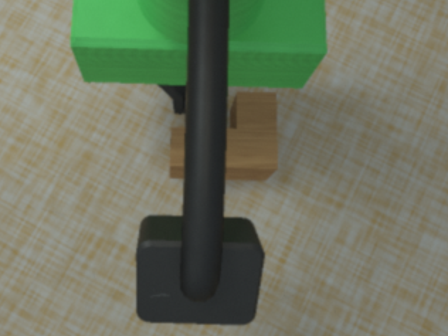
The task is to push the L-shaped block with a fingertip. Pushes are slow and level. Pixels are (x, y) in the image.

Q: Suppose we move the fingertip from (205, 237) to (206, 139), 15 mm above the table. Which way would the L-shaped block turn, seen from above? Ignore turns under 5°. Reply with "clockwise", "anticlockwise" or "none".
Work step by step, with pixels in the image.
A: In the image, it goes mostly up.
The center of mass is at (229, 145).
The push's line passes left of the center of mass.
Pushing up, left of the center of mass, turns it clockwise.
Answer: clockwise
